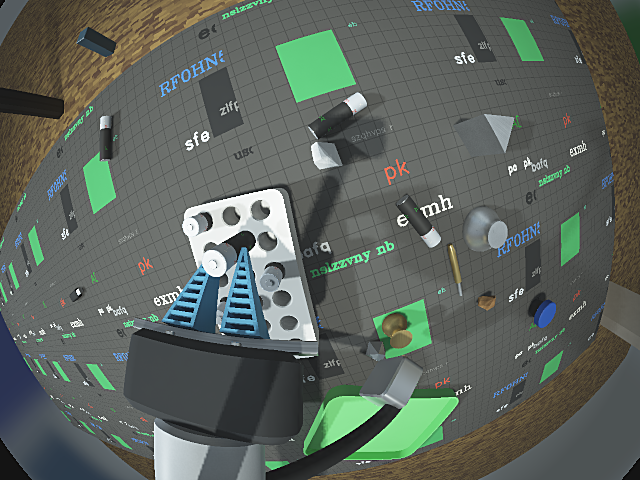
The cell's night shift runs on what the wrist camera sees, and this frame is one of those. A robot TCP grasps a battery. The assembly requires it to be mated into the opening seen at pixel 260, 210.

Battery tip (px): [246, 240]
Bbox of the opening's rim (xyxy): [250, 200, 270, 220]
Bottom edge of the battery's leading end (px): [247, 250]
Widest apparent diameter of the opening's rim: 20 px
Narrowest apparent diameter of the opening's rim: 19 px
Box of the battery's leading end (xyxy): [236, 230, 256, 250]
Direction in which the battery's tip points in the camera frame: [0.02, -0.17, 0.99]
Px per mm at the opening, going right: 1.3
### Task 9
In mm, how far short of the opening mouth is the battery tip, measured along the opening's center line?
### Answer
Hard to tell at this size: about 9 to 28 mm. A closer look would help.
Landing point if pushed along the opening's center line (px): [253, 234]
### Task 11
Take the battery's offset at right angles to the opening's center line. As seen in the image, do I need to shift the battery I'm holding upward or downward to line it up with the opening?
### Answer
upward
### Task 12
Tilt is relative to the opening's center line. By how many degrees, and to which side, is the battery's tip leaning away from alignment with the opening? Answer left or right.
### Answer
2 degrees, right
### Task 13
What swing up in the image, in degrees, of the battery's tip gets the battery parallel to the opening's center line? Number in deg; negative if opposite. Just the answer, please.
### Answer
0
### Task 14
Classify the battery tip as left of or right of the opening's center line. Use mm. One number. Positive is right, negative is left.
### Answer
-6.7
